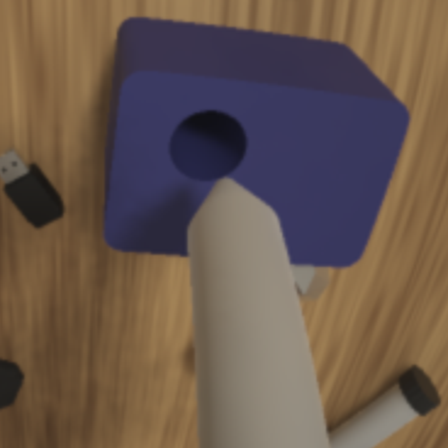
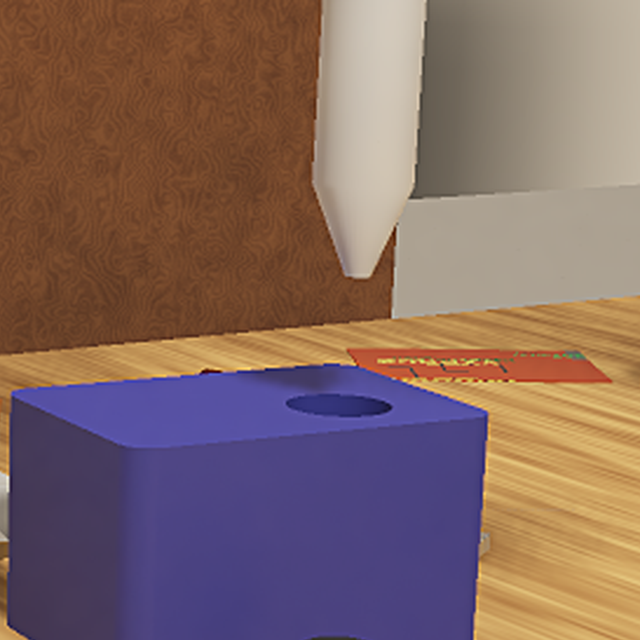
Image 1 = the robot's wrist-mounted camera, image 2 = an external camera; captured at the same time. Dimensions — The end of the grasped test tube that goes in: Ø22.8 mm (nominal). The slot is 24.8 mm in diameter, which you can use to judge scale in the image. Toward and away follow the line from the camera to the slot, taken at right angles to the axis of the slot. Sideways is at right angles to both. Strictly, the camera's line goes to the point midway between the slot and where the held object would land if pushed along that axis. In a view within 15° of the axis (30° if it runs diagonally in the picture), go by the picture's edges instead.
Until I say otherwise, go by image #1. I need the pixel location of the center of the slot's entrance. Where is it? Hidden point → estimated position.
(208, 146)
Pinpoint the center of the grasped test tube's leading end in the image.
(225, 186)
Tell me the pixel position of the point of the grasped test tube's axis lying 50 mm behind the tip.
(247, 324)
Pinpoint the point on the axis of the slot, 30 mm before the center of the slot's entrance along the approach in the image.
(223, 199)
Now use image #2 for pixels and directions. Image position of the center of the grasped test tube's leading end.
(357, 276)
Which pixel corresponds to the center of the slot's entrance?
(339, 405)
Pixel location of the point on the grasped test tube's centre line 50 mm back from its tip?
(371, 50)
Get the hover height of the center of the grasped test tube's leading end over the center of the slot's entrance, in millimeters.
30.6 mm
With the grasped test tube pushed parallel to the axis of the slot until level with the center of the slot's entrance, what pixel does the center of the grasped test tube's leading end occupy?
(350, 408)
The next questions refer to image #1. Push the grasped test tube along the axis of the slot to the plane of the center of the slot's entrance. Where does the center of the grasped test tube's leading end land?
(209, 134)
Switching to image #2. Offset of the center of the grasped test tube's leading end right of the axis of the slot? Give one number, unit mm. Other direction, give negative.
2.7
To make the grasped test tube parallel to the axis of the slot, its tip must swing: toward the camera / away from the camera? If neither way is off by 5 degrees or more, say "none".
none
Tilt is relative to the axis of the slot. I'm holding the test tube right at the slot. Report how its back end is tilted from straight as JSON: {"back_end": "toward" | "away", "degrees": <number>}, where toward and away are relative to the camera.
{"back_end": "away", "degrees": 3}
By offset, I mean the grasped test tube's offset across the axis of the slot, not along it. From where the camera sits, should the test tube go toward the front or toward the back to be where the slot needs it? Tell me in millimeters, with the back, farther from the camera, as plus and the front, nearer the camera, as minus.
+3.3 mm
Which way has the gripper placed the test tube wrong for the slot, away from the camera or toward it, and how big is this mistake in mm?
Toward the camera, 3.3 mm.
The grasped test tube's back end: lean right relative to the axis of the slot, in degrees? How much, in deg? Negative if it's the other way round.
0
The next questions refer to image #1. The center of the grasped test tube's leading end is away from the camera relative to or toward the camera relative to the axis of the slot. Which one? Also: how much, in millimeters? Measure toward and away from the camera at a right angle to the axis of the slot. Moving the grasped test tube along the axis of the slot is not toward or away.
Toward, 4.0 mm
